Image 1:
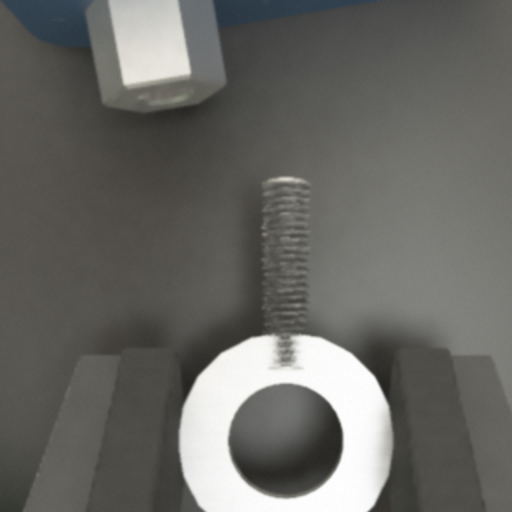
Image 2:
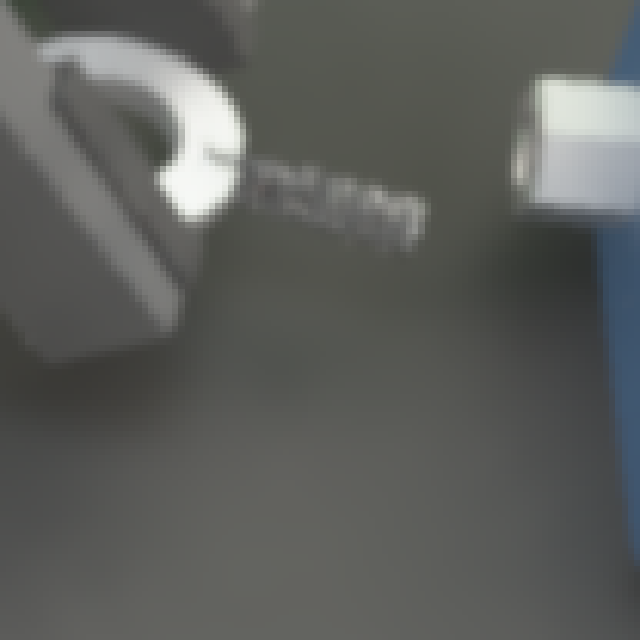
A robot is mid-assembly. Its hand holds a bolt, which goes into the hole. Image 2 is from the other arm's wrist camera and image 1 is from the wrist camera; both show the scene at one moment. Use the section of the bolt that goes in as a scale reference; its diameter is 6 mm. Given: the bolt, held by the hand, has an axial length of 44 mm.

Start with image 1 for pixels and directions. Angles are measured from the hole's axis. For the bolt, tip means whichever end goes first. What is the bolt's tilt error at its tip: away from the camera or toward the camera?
The tip is off by 6° away from the camera.
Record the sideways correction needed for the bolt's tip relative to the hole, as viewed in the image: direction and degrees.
Left, 10°
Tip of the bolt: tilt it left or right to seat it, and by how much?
Left by 10°
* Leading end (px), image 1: [286, 183]
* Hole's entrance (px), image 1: [165, 96]
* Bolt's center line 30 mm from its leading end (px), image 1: [286, 432]
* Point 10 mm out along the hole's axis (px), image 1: [180, 183]
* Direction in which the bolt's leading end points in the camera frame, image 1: [0.00, -1.00, -0.04]
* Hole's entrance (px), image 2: [525, 148]
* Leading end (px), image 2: [412, 229]
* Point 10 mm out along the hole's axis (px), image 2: [427, 139]
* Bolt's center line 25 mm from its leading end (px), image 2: [169, 157]
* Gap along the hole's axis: 12 mm
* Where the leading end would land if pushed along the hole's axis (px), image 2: [533, 241]
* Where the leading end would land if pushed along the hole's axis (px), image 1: [269, 79]
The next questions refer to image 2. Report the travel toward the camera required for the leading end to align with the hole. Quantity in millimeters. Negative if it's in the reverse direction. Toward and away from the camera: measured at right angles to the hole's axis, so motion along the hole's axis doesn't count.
-8
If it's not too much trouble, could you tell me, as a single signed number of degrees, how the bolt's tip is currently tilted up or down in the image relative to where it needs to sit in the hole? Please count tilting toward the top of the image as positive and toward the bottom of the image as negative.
-11°
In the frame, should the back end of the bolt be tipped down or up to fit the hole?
down
